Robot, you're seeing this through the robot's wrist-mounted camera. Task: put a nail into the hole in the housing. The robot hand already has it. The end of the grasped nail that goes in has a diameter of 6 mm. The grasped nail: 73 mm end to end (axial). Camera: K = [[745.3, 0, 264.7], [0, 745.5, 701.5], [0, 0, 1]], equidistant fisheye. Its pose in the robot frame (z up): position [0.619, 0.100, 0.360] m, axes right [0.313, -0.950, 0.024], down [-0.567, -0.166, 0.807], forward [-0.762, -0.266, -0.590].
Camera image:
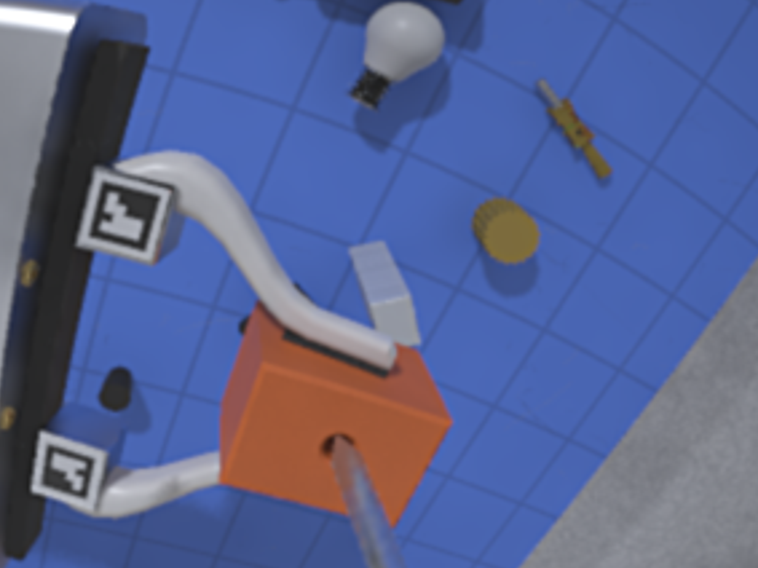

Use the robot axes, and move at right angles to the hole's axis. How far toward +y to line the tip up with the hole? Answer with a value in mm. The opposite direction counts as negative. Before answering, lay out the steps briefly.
Move to the right ≈ -0.4 mm, along [0.53, -0.85, -0.03]
Move further from the camera ≈ 4.8 mm, along [-0.85, -0.53, 0.05]
y: -0.4 × -0.85 + 4.8 × -0.53 = -2.2 mm
Answer: -2.2
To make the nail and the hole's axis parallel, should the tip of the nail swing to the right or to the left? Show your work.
Tip at (337, 437)
30 mm back along its center line: (373, 530)
If it were straight, that would be at (358, 530)
The difference has a component of 14.4 px to the right
At about 6.16 px/mm, that's 14.4 / 6.16 = 2.3 mm
Its rear end leans asin(2.3 / 30) = 4° that way, so its tip points to the left
Answer: Right
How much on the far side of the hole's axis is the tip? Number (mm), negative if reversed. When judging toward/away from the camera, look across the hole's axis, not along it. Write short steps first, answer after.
Tip at (337, 437), hole at (338, 450)
Gap along the axis ≈ 2.8 mm
Pushed straight in, it lands at (336, 429)
Its miss has a component of 20.4 px nearer to the camera
Scale that way ≈ 4.27 px/mm
Offset = 20.4 / 4.27 = 4.8 mm
Answer: -4.8
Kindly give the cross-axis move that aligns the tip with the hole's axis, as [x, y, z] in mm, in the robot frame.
[-4.3, -2.2, 0.3]
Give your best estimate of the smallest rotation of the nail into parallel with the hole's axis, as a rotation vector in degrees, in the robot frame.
[-4, -1, 0]
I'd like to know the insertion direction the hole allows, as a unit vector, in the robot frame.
[-0.06, -0.01, -1.00]
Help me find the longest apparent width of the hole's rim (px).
32 px
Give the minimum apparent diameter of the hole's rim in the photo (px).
27 px
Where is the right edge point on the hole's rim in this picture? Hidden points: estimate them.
(354, 446)
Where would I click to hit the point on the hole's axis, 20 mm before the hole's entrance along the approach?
(350, 507)
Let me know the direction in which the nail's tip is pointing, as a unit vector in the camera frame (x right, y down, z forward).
[-0.12, -0.77, 0.63]
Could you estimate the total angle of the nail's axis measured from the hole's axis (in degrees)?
5 degrees
